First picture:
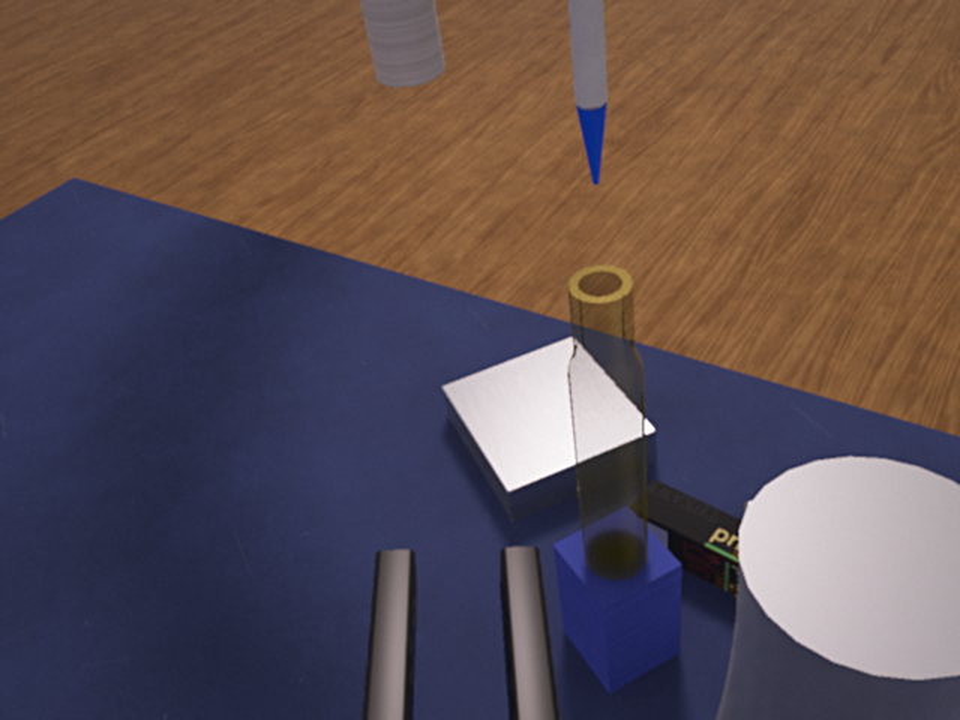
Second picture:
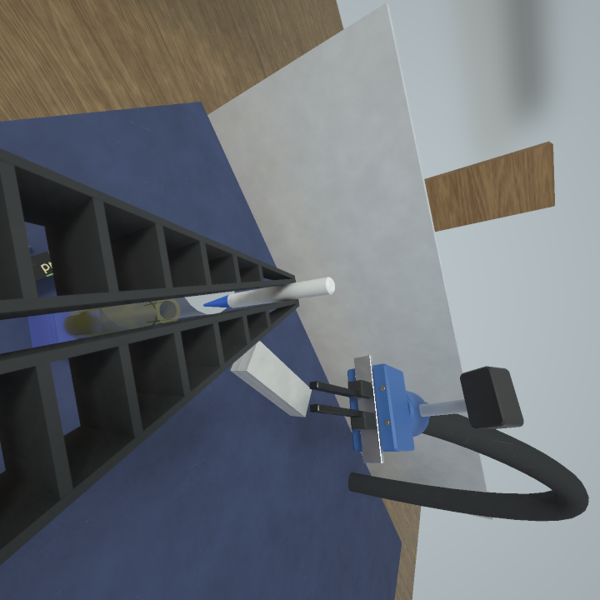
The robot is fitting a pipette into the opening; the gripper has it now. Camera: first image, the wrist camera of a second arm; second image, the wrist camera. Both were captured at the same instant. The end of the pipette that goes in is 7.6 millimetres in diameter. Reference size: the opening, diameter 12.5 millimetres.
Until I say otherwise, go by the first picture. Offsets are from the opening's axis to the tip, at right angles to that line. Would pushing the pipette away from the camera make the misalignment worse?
No
